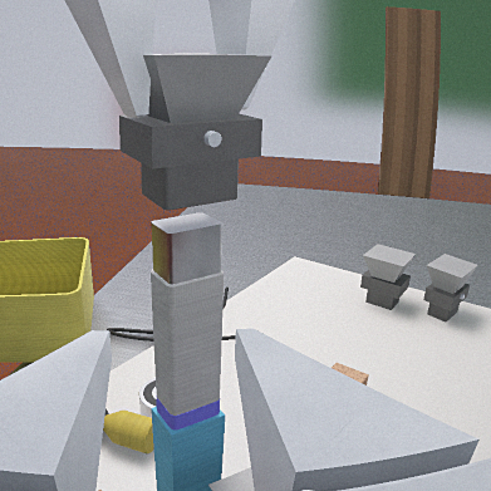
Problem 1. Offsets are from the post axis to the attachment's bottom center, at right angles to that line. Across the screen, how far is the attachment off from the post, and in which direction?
1.1 mm to the right
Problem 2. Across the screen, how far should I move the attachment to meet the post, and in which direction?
1.1 mm to the left
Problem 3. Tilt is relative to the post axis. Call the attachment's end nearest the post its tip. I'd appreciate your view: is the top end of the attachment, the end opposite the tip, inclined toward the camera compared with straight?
Yes
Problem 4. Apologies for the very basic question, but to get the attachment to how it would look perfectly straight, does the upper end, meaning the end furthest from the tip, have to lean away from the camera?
Yes
